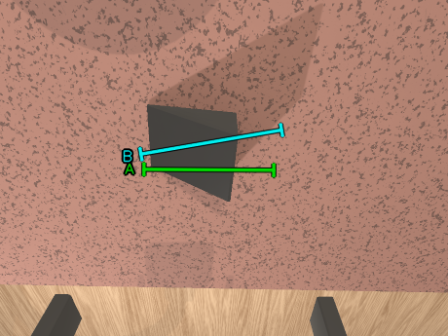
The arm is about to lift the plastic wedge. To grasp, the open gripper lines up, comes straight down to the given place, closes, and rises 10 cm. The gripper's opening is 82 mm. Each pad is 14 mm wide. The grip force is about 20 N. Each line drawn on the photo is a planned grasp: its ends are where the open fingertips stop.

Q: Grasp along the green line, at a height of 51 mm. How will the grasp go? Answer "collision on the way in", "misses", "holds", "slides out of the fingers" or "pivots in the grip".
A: misses
